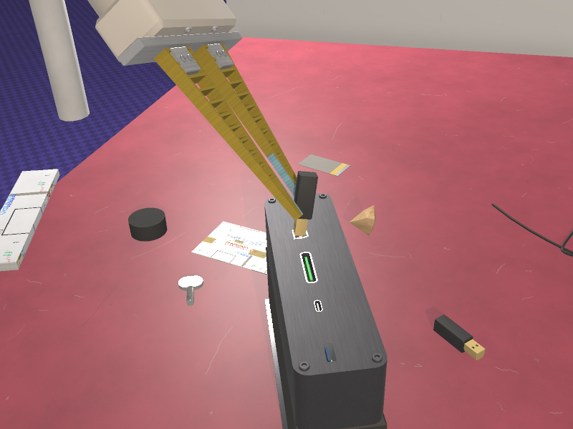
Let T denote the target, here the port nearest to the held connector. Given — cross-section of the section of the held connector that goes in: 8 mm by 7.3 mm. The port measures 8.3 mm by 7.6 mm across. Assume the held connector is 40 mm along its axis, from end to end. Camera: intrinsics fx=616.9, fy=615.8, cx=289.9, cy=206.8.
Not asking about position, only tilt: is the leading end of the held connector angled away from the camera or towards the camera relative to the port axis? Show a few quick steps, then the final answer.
If it were straight, the held connector would be seen about 55° from end-on
It's seen about 68° from end-on
Its rear end leans 68 - 55 = 13° away from the camera, so its leading end points towards the camera
=> towards
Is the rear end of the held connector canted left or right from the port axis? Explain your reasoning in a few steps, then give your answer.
Leading end at (299, 233)
30 mm back along its center line: (305, 189)
If it were straight, that would be at (298, 193)
The difference has a component of 7.4 px right
At about 1.62 px/mm, that's 7.4 / 1.62 = 4.6 mm
Its rear end leans asin(4.6 / 30) = 9° that way, so its leading end points left
=> right
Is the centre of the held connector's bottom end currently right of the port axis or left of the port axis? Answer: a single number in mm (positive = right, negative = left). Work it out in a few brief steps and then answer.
Leading end at (299, 233), port at (300, 233)
Gap along the axis ≈ 1.2 mm
Pushed straight in, it lands at (299, 235)
Its miss has a component of 0.9 px left
Scale that way ≈ 1.56 px/mm
Offset = 0.9 / 1.56 = 0.6 mm
=> -0.6
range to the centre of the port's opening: 39.7 cm
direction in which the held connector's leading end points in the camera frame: [-0.13, 0.93, 0.34]
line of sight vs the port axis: 55°
